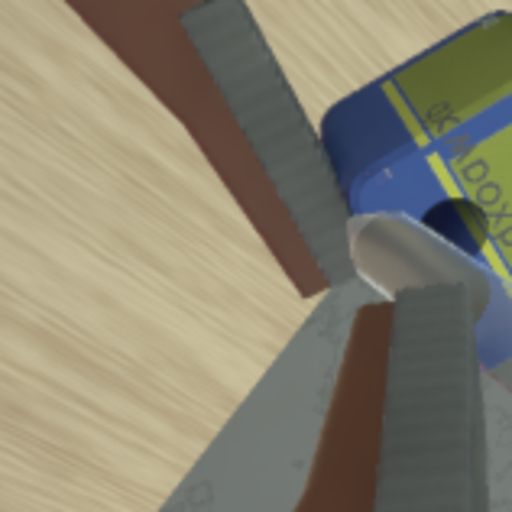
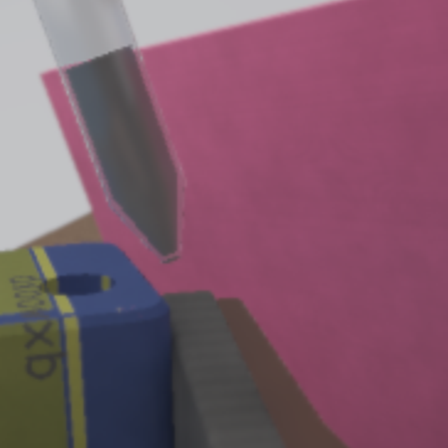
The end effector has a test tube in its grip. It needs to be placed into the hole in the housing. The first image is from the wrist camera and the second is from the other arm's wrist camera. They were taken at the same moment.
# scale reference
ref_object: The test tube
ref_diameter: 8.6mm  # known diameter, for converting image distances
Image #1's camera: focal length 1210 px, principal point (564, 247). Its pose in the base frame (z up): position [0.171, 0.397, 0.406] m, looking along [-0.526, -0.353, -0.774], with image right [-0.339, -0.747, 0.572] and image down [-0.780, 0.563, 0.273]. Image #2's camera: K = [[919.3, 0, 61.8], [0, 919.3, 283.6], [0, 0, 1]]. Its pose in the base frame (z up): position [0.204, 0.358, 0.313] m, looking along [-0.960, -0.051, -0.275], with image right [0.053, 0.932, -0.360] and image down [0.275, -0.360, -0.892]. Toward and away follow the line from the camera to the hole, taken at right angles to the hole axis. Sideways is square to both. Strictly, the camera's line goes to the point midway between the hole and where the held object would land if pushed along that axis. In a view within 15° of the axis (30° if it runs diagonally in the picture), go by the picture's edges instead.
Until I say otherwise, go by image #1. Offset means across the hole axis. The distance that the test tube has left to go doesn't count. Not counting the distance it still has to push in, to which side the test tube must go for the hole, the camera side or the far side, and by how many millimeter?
To the far side, 9.3 mm.
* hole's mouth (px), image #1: (453, 232)
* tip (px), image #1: (354, 224)
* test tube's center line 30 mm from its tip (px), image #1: (500, 328)
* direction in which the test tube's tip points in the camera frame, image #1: [-0.60, -0.35, 0.72]
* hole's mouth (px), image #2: (76, 284)
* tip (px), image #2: (171, 260)
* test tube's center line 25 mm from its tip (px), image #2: (90, 37)
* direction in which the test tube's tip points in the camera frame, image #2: [0.36, 0.92, 0.18]
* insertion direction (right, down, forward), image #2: [0.07, 0.96, 0.28]
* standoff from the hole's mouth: 4.6 mm
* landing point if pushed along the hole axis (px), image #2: (173, 300)
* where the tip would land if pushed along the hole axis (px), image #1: (347, 208)
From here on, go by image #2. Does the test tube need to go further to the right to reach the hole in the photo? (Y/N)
N
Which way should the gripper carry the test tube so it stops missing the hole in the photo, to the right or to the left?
It should carry it to the left.
